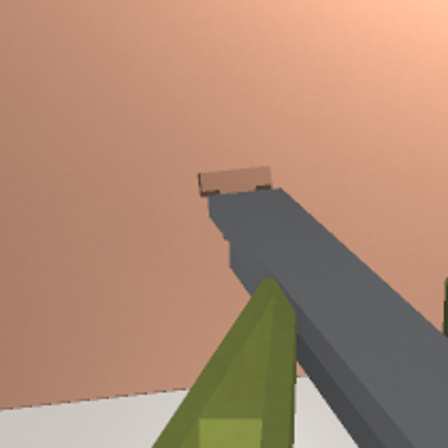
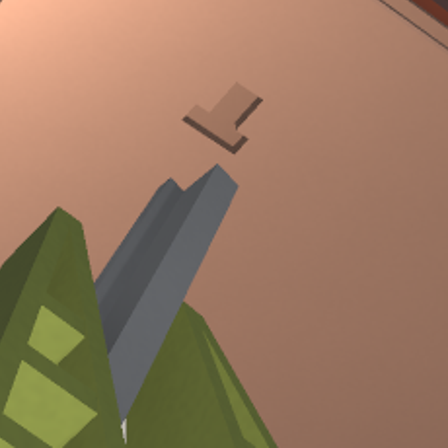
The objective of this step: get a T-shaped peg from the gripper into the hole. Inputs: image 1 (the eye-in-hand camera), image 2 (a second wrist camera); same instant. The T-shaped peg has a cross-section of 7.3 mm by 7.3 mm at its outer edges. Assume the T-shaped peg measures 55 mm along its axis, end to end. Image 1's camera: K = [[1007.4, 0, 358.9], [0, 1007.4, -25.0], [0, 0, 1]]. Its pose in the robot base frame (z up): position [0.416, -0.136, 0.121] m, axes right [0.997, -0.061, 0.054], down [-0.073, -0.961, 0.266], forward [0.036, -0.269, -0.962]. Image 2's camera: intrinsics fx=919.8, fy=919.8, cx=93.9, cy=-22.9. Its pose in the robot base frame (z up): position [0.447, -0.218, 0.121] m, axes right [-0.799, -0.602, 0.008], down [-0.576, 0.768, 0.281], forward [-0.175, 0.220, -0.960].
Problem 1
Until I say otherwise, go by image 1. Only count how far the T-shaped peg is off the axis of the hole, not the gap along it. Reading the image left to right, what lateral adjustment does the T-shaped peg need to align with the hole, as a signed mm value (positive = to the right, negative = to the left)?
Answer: -1.3 mm
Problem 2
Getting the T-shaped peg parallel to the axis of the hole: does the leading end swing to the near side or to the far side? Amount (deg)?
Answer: 9° to the near side
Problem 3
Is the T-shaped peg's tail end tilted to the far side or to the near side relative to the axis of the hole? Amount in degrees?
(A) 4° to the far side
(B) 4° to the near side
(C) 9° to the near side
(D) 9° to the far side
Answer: C
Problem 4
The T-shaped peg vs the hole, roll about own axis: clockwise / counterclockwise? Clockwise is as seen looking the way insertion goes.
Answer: Clockwise
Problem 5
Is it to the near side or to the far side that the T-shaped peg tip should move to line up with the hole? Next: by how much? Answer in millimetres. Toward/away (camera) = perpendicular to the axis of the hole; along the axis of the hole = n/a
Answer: 3.6 mm to the far side
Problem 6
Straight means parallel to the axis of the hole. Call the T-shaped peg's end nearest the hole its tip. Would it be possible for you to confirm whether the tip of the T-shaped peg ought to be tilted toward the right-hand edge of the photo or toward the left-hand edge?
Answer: It ought to be tilted toward the right-hand edge.
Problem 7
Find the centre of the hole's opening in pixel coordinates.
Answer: (237, 204)
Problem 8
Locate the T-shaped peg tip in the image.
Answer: (245, 228)
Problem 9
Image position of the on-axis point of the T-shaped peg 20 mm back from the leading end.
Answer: (308, 302)
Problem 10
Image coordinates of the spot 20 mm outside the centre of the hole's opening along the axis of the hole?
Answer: (221, 285)
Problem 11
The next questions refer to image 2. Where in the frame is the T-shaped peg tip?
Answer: (204, 193)
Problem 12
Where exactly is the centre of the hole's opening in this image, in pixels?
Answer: (228, 114)
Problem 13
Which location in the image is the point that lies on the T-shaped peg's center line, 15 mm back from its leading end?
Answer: (165, 263)
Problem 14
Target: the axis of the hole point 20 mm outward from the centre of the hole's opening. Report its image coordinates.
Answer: (243, 215)
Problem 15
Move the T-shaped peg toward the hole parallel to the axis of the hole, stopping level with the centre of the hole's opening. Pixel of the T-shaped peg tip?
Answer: (198, 122)
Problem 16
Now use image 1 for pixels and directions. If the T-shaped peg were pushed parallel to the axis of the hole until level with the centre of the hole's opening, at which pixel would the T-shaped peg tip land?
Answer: (254, 175)
